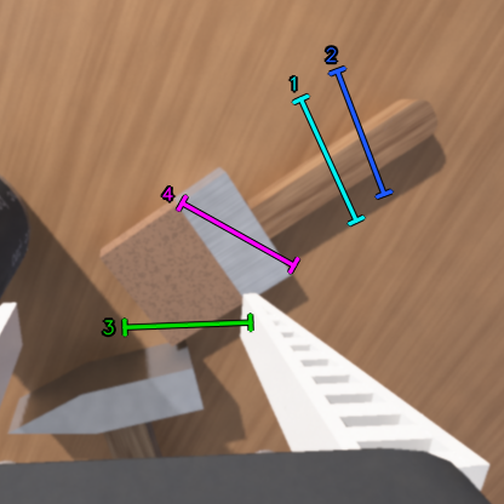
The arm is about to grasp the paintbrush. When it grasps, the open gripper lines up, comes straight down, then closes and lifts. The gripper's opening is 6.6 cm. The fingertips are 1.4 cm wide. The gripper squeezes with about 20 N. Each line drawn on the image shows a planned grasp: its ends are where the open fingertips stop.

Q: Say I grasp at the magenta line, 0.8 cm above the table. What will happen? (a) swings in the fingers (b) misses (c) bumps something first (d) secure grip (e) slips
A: c
